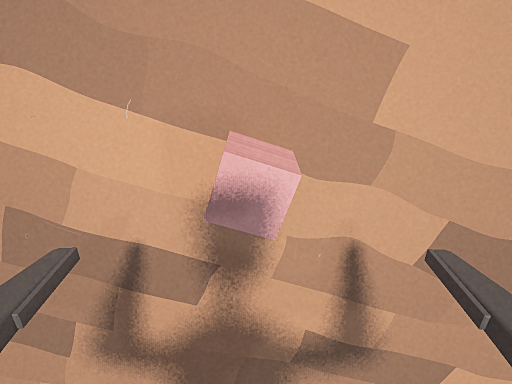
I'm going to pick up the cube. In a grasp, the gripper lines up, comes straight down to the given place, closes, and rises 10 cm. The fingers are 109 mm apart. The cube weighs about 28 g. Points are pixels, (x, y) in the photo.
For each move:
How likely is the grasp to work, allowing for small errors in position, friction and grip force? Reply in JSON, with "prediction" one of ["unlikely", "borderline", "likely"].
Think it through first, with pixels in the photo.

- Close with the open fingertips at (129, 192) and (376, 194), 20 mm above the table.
Way in: clear.
The fingers overlap it by 12 mm from their tips.
Width at the pads: 33 mm
Once gripped, the pads press on it about 15° from head-on.
Weight: about 28 g
Center of mass: (251, 183), 4 mm horizontally from the middle of where it's gripped
The pads can hold that.
Answer: {"prediction": "likely"}
